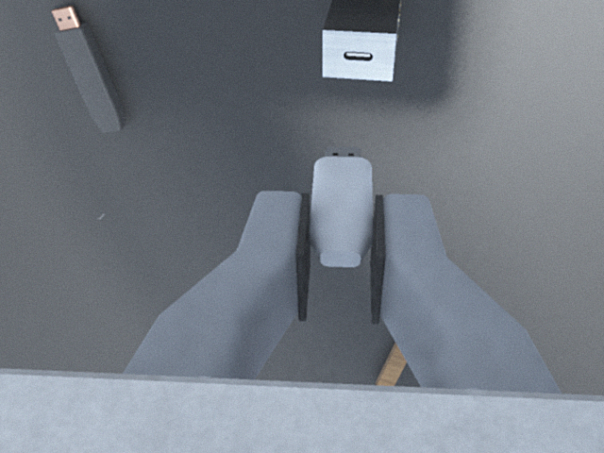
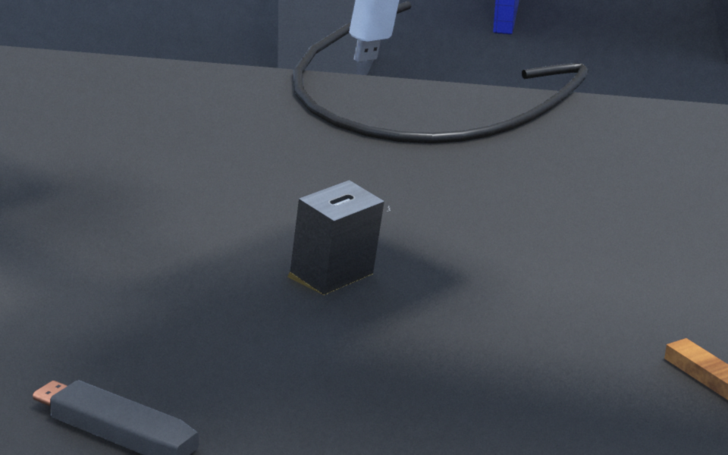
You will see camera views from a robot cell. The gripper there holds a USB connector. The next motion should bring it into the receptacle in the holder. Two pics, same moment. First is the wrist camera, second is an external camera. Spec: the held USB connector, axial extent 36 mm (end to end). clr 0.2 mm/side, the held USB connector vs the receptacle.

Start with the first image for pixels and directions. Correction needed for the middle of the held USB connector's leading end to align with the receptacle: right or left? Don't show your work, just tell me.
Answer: Left

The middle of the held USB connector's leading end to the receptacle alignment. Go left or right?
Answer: Left

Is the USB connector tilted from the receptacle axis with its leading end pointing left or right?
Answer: Left

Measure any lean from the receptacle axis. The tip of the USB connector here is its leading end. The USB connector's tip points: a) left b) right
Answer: a

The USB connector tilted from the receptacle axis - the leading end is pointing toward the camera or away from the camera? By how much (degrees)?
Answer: Away, 1 degree
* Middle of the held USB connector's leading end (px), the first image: [343, 150]
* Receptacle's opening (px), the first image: [358, 56]
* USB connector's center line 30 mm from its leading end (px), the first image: [340, 238]
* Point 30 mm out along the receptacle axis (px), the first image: [346, 113]
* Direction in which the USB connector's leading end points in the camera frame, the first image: [0.07, -0.68, 0.73]
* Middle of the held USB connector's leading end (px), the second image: [365, 59]
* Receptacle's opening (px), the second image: [341, 199]
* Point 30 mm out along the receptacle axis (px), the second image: [354, 107]
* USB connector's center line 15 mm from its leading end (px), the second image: [375, 7]
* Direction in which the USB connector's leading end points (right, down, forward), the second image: [-0.19, 0.88, 0.43]
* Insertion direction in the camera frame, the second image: [-0.13, 0.85, 0.51]
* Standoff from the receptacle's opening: 45 mm
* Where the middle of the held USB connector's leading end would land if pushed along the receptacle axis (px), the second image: [345, 199]
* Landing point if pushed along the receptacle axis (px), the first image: [361, 57]
